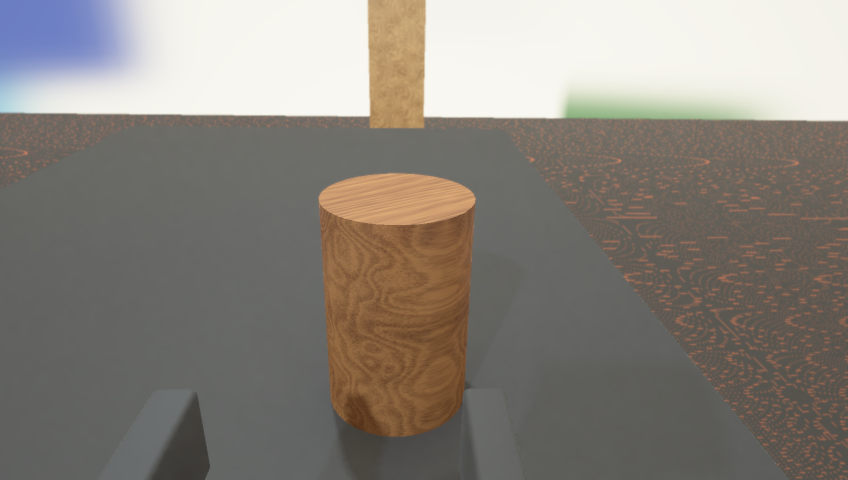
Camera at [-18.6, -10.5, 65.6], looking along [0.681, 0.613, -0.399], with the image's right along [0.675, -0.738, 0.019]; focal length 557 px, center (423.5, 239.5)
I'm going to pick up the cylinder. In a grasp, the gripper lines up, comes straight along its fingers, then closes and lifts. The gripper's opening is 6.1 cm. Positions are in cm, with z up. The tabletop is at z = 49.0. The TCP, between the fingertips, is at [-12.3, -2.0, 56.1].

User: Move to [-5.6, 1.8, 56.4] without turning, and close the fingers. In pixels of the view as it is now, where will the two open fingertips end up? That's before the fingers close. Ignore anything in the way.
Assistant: [325, 275] and [495, 276]

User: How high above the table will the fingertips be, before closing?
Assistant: 7.4 cm

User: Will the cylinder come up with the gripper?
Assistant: No.
